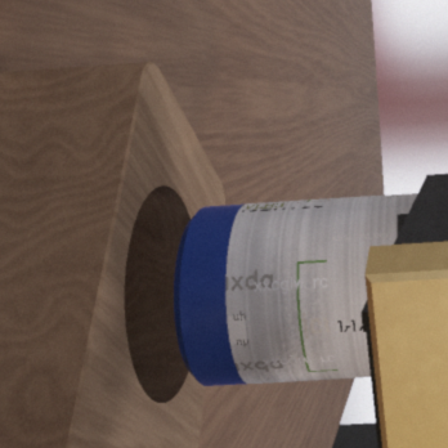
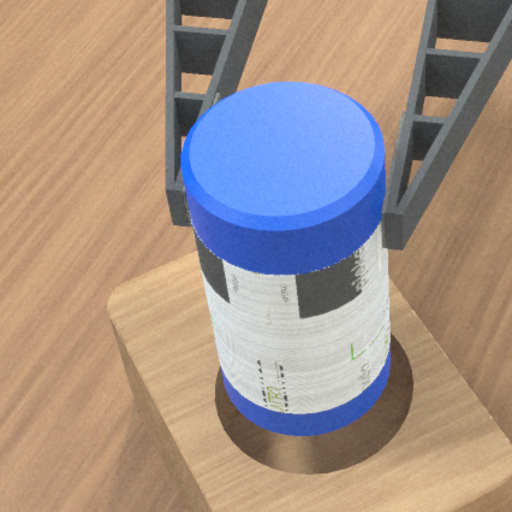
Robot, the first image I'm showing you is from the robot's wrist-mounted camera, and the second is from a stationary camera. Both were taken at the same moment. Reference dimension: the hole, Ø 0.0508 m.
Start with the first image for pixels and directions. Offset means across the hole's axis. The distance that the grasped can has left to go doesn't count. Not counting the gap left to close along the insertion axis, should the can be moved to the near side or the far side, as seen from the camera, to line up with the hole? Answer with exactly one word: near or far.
near

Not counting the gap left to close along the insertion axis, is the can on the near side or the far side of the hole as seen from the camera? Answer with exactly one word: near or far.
far

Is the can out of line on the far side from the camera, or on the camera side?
On the far side from the camera, 0.6 mm.

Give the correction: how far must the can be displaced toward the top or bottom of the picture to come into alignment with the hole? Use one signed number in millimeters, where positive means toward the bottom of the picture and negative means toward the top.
-1.2 mm

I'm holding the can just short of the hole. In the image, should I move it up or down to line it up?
up

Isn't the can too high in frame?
No
